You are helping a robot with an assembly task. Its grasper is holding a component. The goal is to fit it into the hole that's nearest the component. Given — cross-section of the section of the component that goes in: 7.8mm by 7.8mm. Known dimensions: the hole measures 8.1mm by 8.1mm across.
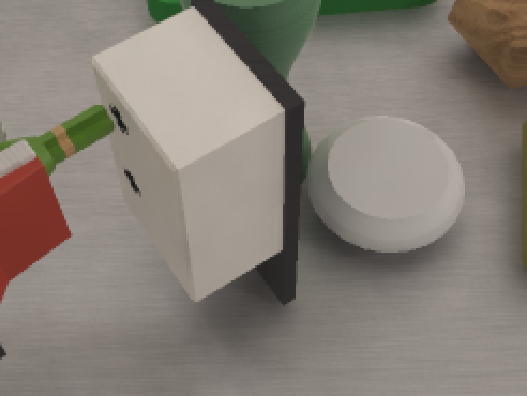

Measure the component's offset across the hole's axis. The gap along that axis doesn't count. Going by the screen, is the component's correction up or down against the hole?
The correction is down on the screen.
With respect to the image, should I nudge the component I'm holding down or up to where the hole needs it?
down
